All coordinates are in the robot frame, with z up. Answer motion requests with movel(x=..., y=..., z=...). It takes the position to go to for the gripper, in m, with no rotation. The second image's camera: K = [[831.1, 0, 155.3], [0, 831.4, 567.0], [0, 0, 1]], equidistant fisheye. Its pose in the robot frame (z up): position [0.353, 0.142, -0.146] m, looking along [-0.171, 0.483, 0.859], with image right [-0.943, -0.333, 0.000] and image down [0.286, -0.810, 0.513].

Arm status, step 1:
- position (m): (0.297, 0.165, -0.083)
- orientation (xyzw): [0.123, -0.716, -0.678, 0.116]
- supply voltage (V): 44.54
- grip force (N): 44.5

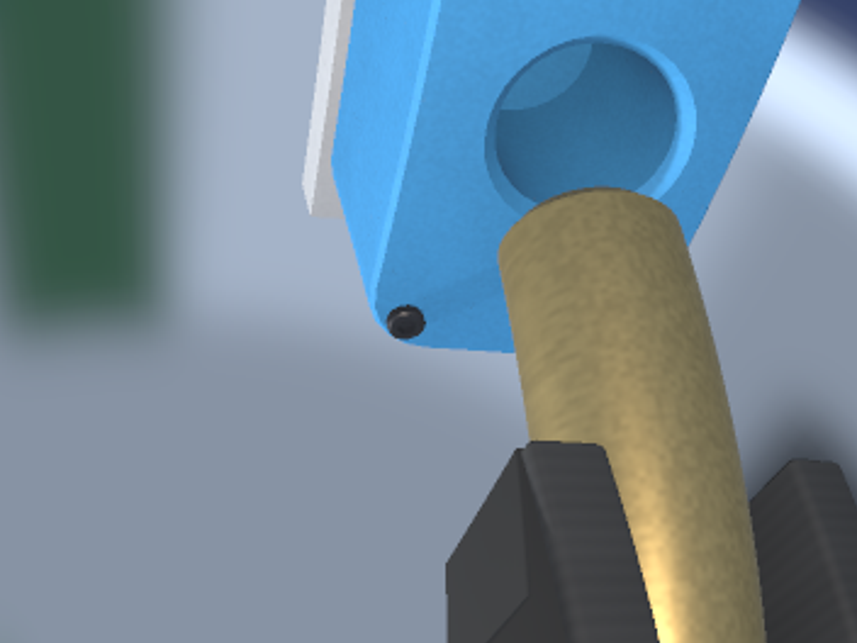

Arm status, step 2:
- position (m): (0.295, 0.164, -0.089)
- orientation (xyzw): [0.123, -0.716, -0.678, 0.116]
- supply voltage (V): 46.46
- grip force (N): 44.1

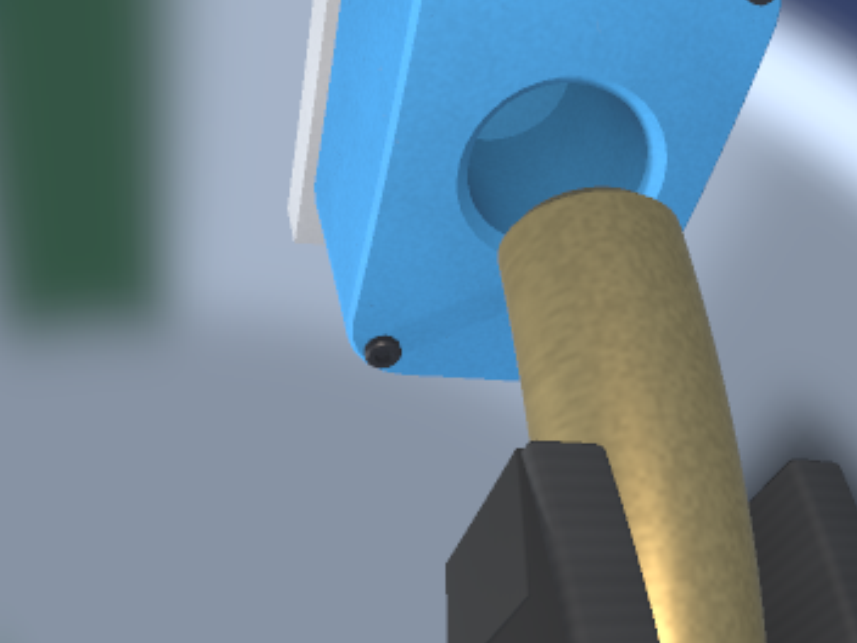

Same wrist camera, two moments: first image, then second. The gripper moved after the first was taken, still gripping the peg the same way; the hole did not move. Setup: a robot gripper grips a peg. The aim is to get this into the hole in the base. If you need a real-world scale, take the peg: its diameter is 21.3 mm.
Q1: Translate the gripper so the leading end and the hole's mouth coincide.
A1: movel(x=0.292, y=0.172, z=-0.091)
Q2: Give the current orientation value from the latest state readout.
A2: [0.123, -0.716, -0.678, 0.116]
